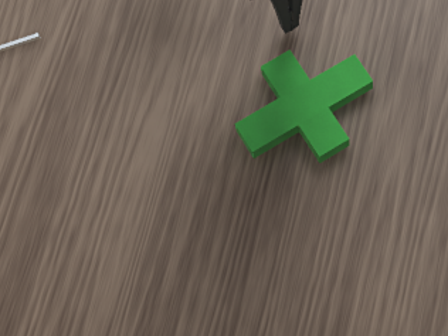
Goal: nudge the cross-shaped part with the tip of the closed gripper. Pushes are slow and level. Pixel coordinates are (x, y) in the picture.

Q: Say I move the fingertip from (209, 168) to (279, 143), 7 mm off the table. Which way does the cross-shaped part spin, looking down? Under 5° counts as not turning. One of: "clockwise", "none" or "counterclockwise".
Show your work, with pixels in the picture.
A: In the picture, it goes mostly right.
The center of mass is at (304, 105).
The push's line passes below the center of mass.
Pushing right, below the center of mass, turns it counterclockwise.
Answer: counterclockwise
